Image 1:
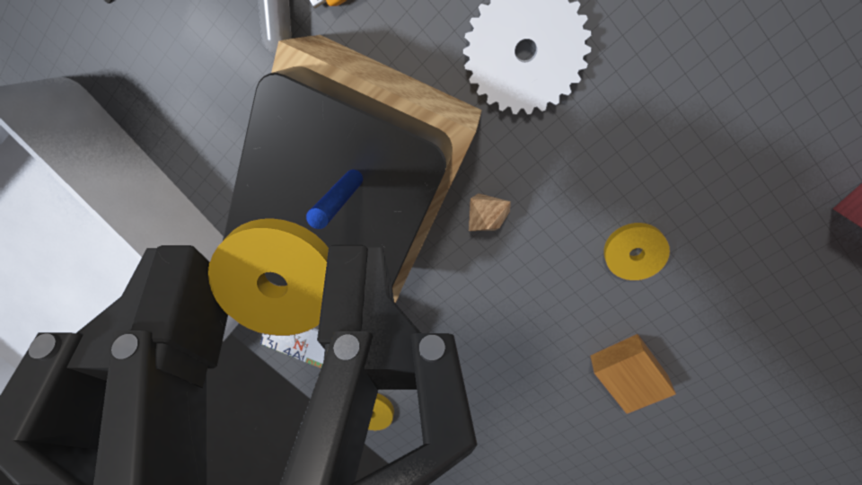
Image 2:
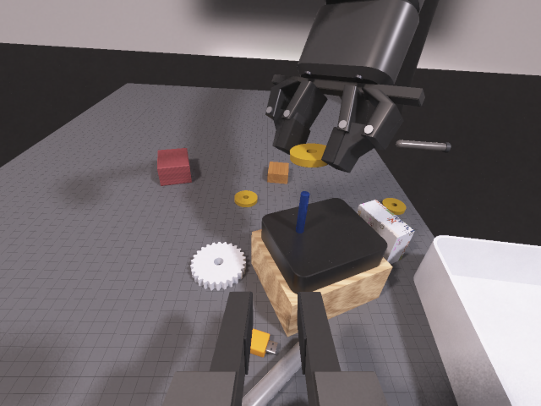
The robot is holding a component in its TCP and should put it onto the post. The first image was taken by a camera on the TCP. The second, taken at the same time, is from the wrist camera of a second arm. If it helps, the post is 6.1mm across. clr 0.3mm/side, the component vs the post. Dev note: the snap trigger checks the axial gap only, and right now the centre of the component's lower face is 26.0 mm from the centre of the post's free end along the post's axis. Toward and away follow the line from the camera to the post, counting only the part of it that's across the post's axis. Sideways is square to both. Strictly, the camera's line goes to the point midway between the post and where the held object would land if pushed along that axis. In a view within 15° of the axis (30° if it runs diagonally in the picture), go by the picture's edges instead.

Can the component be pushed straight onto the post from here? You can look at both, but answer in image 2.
Not yet. Tilt the component's back end 6° right and 4° to the near side, pivoting on its leading end. Move the component 2.1 mm to the near side. Then slide it straight on.
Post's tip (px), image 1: [317, 218]
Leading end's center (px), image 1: [279, 273]
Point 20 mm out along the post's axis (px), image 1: [286, 252]
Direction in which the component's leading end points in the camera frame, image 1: [0.02, -0.45, 0.89]
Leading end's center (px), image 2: [311, 158]
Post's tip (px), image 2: [305, 193]
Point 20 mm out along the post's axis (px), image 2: [309, 168]
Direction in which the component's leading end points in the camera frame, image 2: [0.03, 0.86, 0.52]
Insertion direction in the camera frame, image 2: [-0.06, 0.81, 0.59]
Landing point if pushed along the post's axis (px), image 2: [306, 192]
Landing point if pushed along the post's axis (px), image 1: [320, 225]
